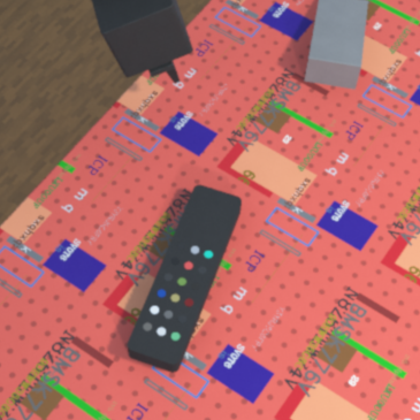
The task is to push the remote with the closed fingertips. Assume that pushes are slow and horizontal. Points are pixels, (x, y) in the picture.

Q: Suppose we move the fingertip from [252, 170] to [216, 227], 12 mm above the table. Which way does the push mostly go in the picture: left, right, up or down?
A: down

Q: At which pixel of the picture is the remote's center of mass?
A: [186, 274]

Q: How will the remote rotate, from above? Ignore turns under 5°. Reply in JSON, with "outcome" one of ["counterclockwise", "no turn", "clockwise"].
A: {"outcome": "no turn"}
